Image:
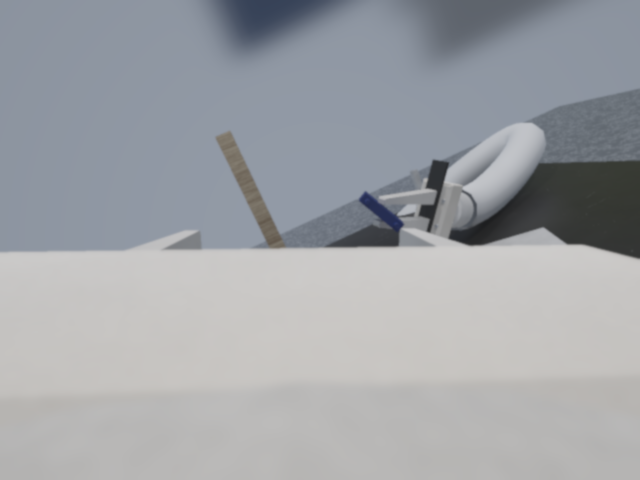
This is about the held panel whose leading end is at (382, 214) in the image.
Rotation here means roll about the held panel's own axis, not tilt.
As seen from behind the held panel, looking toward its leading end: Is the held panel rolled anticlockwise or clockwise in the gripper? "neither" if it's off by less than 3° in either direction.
anticlockwise
